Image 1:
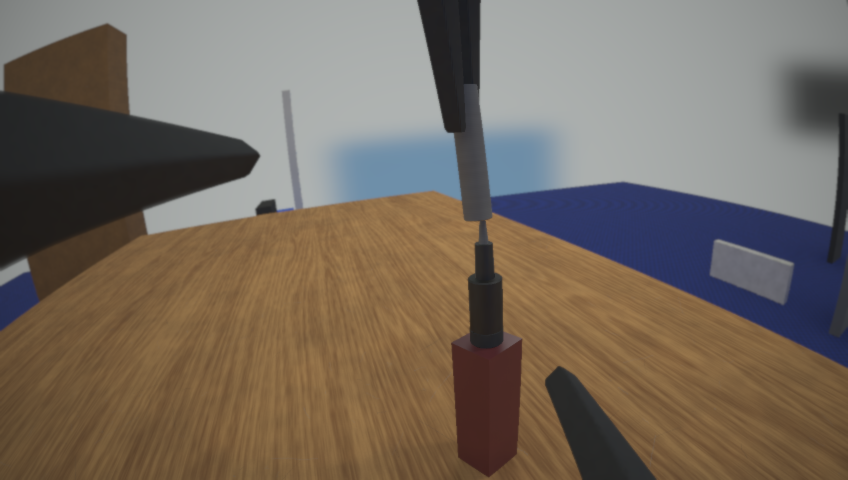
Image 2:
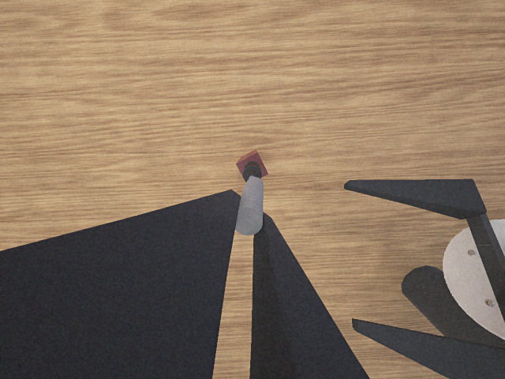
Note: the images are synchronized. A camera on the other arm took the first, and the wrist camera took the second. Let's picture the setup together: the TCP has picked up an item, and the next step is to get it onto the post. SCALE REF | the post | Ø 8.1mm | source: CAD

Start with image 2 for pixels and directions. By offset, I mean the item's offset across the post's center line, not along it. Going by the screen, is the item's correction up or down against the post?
The correction is up on the screen.
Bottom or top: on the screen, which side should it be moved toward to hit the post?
top
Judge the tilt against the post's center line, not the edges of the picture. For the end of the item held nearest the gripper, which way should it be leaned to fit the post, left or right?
right
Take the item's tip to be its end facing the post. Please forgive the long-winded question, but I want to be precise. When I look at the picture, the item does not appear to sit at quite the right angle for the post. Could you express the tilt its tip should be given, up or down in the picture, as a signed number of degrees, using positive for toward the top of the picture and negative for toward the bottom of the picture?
-2°
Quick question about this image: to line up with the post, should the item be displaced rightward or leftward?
It should be displaced leftward.
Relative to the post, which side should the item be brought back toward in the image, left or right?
Left
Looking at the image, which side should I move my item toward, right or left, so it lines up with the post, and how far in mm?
Left, 2 mm
